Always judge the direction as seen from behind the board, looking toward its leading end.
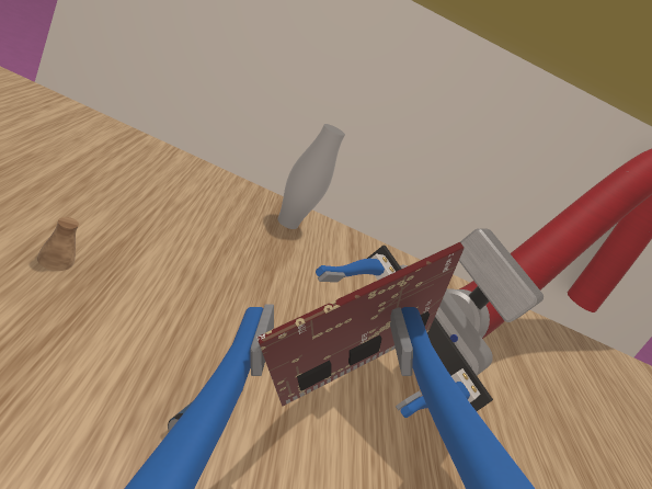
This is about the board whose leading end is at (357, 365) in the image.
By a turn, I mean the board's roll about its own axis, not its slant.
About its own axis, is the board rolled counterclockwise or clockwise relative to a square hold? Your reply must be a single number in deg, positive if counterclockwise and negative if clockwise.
26
